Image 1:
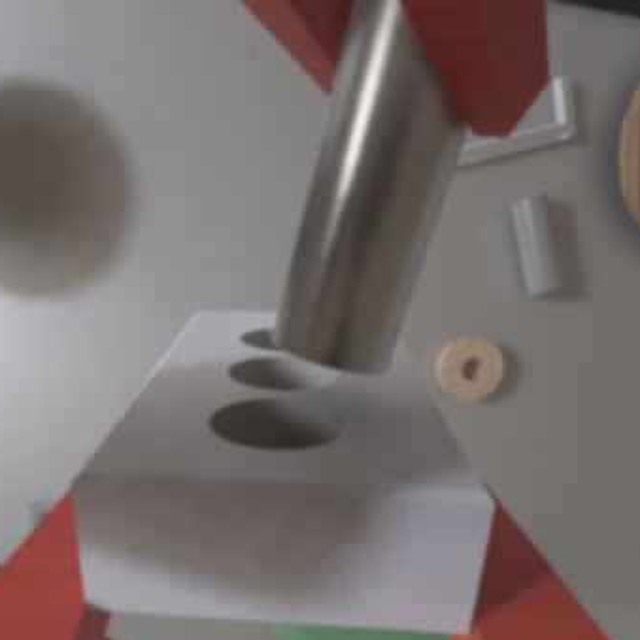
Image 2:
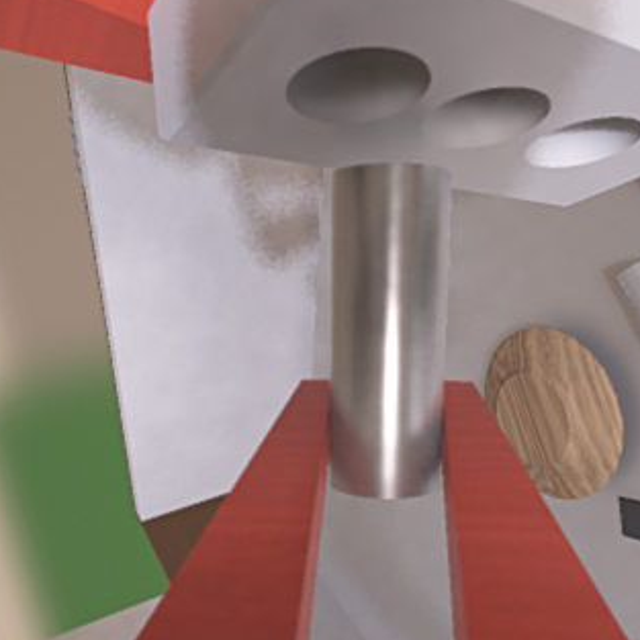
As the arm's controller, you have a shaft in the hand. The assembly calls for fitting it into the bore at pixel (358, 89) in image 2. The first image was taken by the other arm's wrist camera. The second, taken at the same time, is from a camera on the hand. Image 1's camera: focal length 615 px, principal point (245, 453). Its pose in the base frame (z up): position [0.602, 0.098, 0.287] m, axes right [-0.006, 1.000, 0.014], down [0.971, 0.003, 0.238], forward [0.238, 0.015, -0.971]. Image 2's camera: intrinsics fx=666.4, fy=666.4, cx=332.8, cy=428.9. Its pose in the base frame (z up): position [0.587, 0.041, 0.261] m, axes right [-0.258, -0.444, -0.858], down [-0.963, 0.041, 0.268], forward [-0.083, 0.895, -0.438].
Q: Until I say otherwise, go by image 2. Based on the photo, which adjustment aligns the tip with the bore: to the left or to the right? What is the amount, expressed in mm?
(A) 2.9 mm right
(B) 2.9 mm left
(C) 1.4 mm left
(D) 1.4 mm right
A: B
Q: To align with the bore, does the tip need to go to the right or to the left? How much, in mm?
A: left, 2.9 mm
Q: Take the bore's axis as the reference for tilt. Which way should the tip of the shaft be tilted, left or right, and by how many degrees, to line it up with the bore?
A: Left, 6 degrees
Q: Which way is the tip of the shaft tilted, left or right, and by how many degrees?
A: Right, 6 degrees
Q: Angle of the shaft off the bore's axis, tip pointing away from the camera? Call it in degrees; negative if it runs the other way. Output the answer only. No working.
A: -10
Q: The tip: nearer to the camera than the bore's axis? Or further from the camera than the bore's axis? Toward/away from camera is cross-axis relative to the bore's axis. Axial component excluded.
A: further
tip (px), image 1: (330, 352)
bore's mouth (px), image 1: (277, 421)
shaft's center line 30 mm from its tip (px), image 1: (409, 76)
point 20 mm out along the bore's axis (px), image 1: (283, 240)
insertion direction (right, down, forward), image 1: [-0.01, 0.91, 0.42]
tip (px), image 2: (390, 175)
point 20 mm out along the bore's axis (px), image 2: (373, 271)
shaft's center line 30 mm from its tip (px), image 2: (385, 414)
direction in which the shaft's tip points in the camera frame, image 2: [0.00, -0.98, -0.19]
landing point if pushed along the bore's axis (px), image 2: (386, 126)
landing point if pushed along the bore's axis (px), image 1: (326, 399)
